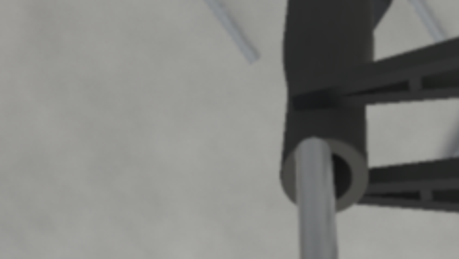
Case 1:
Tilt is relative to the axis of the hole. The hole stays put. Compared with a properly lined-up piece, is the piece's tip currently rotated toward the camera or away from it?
The tip is rotated 3° toward the camera.
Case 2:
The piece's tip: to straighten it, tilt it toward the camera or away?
Away, by 3°.
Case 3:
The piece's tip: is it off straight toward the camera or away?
Toward, by 3°.
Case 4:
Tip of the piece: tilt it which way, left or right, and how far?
3° to the right
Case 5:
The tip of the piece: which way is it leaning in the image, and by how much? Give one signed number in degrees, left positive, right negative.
3°
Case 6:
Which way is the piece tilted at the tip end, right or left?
Left
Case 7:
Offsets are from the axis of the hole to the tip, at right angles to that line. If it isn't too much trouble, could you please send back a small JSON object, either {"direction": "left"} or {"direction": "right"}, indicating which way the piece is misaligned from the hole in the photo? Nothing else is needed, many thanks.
{"direction": "left"}
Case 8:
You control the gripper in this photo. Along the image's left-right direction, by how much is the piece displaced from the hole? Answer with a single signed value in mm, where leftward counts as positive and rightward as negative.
+2 mm
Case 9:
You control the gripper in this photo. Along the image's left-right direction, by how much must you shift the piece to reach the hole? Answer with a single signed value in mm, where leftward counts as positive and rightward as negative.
-2 mm
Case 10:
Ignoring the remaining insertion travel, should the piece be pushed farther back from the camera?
Yes.
